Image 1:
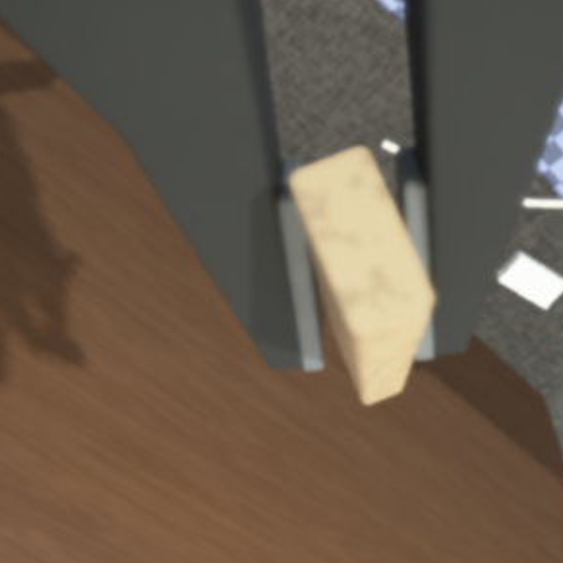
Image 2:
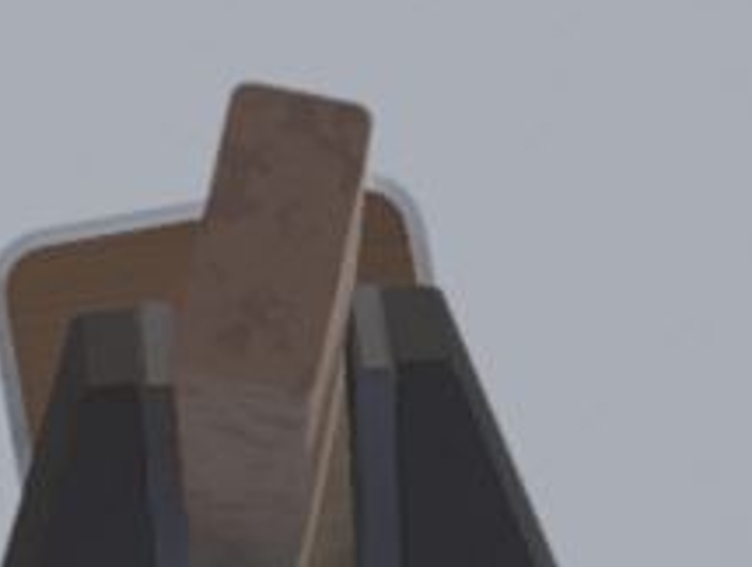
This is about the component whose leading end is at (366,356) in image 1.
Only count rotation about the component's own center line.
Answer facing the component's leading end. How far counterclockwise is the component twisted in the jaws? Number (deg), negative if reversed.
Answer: -17

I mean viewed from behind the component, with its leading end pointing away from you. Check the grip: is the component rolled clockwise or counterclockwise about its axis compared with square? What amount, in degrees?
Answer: Counterclockwise, 17 degrees

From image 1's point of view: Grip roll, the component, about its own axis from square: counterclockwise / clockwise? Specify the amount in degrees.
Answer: Counterclockwise, 17 degrees
